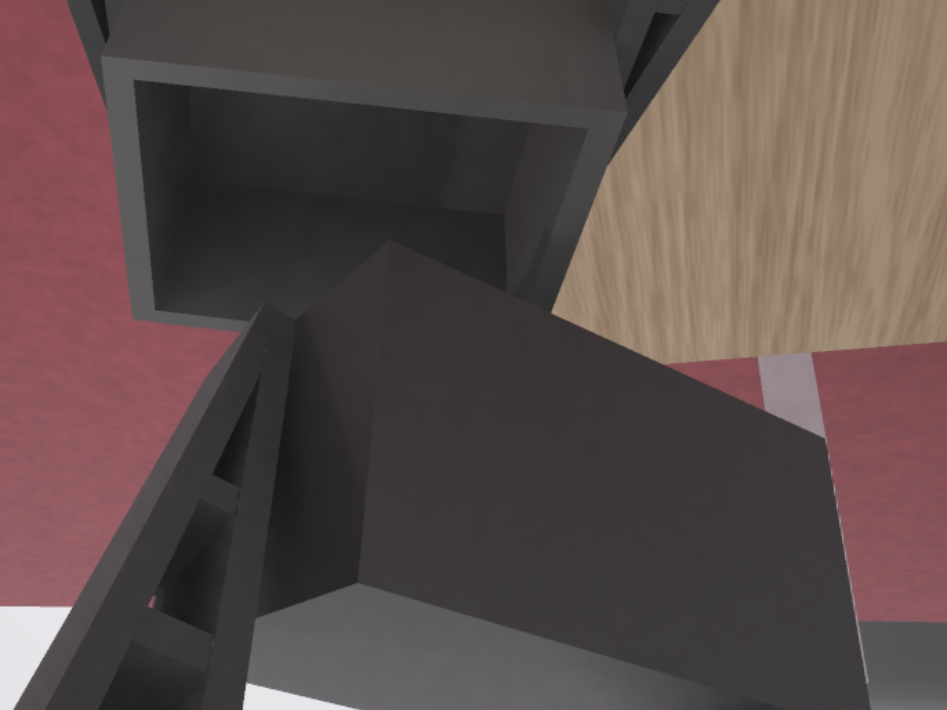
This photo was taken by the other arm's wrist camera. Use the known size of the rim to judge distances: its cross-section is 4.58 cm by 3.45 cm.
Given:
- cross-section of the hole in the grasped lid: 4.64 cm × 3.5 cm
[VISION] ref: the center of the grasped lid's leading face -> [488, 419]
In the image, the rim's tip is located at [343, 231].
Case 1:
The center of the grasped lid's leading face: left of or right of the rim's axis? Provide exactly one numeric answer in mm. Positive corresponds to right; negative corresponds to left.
15.2
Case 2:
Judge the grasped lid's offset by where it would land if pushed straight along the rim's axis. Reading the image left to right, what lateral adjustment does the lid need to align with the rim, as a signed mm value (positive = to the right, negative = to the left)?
-15.2 mm
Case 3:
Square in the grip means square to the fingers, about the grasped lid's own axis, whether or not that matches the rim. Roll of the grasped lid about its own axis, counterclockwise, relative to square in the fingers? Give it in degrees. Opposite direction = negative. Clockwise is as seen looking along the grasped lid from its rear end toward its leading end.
-1
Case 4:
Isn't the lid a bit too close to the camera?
No
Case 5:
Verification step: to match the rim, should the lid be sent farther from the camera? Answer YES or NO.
NO
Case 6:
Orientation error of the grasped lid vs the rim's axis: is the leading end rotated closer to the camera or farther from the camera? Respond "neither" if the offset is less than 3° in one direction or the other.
Closer
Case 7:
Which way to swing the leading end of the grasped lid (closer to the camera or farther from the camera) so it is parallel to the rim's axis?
Farther
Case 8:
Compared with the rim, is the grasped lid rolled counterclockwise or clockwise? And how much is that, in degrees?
Clockwise, 27°
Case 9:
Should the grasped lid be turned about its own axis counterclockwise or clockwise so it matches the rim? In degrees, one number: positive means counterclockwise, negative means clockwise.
27
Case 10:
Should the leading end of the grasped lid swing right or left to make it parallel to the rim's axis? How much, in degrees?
Left, 2°
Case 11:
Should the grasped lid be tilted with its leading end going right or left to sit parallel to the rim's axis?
Left
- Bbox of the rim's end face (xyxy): [100, 55, 627, 367]
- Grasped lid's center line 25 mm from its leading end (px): [481, 677]
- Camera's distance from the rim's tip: 9.5 cm
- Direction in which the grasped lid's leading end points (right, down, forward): [0.13, -0.86, 0.49]
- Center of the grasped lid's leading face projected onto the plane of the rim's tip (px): [485, 325]
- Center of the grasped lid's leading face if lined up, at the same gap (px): [331, 325]
